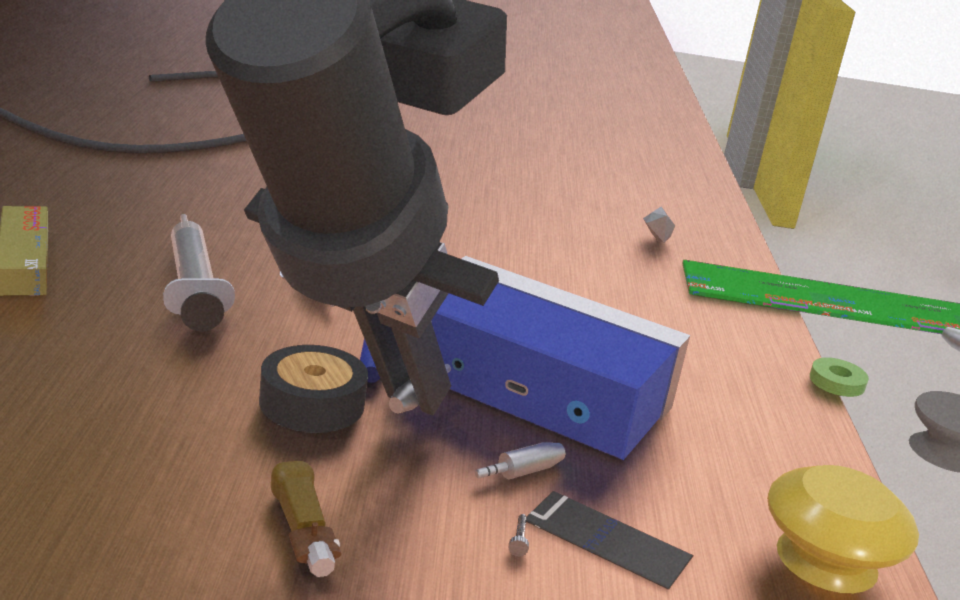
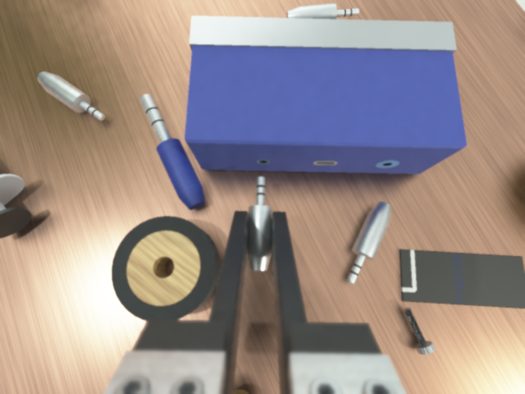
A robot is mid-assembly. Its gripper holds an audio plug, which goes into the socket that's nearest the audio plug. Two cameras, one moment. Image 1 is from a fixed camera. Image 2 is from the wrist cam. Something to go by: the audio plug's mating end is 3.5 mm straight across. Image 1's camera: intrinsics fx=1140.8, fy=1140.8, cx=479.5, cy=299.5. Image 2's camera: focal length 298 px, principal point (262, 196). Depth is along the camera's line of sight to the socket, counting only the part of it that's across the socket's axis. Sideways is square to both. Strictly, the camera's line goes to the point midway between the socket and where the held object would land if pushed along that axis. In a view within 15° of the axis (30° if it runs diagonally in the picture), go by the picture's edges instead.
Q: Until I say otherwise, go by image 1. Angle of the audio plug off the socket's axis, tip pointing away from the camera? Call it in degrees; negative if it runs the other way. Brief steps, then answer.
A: If it were straight, the audio plug would be seen about 38° from end-on
It's seen about 38° from end-on
Its back end leans 38 - 38 = 0°
Final answer: 0
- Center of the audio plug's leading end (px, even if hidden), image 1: (447, 367)
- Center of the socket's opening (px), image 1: (458, 364)
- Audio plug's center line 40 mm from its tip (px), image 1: (396, 405)
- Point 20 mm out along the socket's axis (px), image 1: (434, 382)
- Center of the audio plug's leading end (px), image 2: (261, 176)
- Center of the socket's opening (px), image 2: (263, 161)
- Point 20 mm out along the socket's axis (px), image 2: (262, 204)
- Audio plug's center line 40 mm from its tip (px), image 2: (258, 269)
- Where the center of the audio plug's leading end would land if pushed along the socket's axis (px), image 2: (261, 160)
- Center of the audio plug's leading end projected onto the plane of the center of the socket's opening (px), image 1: (456, 360)
